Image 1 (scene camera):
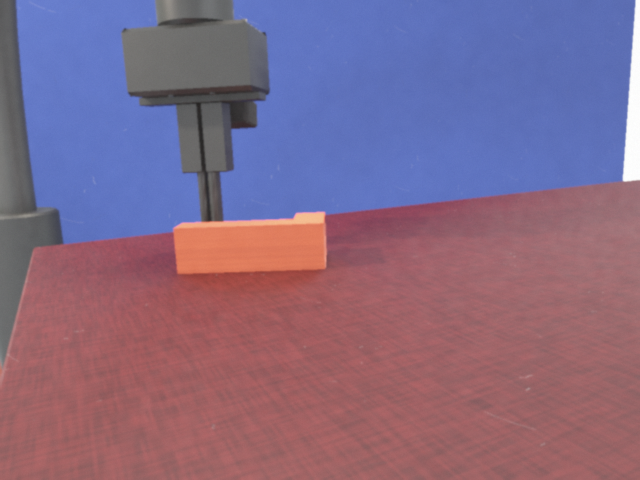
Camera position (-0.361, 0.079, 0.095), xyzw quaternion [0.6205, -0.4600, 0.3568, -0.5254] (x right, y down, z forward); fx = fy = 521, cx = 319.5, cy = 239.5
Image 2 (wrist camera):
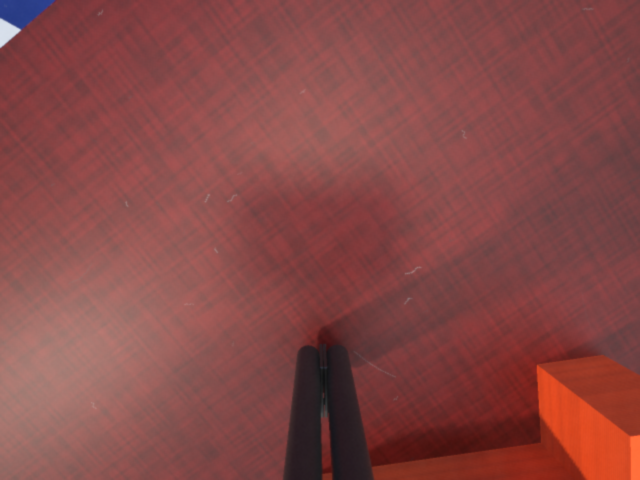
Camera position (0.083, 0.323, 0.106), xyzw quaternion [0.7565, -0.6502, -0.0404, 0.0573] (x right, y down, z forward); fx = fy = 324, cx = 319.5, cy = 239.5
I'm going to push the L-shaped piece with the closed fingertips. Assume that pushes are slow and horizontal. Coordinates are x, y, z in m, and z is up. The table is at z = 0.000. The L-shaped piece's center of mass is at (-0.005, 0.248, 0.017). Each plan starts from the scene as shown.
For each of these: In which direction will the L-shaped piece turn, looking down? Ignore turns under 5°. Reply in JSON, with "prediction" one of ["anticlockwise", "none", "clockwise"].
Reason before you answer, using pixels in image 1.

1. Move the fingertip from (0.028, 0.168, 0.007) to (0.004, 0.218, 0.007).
Center of mass: (265, 243)
Path: (377, 250) to (306, 254)
Looking along the push, its line passes 0.004 m left of the center of mass.
That leaves almost no lever to turn it.
Answer: {"prediction": "none"}

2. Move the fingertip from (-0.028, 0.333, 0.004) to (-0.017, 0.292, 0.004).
Center of mass: (265, 243)
Path: (155, 262) to (208, 260)
The line of the push goes through the center of mass.
That leaves almost no lever to turn it.
Answer: {"prediction": "none"}
